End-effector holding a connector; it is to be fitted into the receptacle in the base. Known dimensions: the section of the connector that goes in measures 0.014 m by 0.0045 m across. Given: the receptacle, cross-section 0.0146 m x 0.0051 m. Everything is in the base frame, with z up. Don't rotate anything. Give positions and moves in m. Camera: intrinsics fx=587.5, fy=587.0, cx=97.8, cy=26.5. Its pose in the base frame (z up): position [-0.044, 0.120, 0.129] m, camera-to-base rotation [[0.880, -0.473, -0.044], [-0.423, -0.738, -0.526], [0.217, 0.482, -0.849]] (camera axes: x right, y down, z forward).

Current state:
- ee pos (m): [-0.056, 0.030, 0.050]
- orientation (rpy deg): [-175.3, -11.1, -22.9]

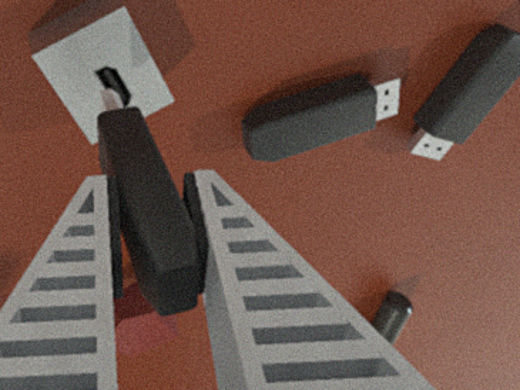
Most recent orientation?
[-175.3, -11.1, -22.9]
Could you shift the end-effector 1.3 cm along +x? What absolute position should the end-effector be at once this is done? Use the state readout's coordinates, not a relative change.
[-0.043, 0.030, 0.050]
